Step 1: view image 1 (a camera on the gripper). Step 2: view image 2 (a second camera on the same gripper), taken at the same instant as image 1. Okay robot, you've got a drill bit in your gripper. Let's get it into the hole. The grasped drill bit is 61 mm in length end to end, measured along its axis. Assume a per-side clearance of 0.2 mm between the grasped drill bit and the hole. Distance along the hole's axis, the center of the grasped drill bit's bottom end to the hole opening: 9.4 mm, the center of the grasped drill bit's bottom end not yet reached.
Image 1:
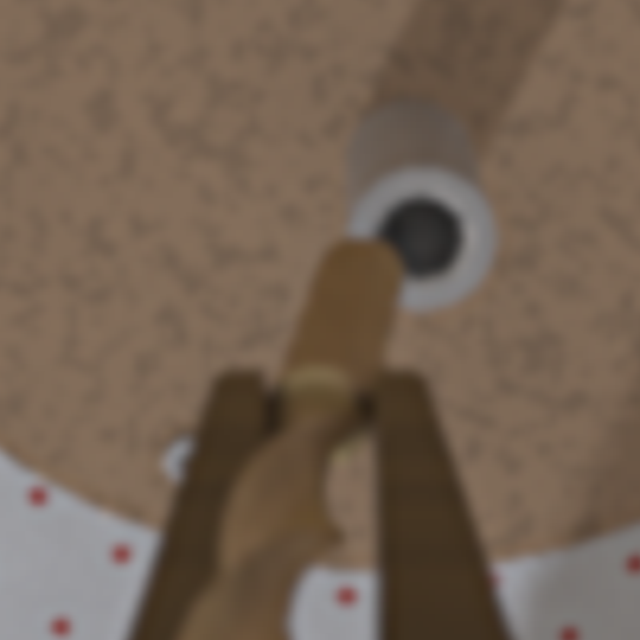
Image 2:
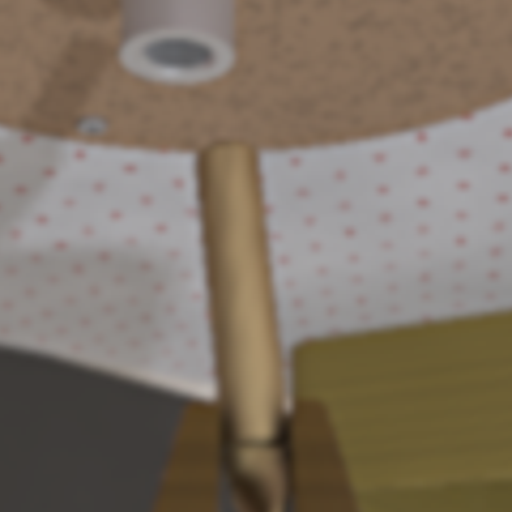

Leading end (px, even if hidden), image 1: (360, 275)
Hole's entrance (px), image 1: (422, 240)
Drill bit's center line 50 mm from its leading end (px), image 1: (263, 604)
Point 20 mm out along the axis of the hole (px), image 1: (436, 332)
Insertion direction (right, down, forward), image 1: [0.00, -0.32, 0.95]
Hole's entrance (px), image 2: (177, 57)
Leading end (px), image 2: (225, 151)
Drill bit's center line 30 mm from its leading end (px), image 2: (260, 483)
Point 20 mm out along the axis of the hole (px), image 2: (172, 261)
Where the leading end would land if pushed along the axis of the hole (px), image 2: (226, 59)
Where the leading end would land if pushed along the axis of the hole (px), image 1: (358, 235)

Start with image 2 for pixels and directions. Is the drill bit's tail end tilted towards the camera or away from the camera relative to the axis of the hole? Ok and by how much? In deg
0°

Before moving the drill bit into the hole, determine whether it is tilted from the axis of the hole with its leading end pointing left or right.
Left
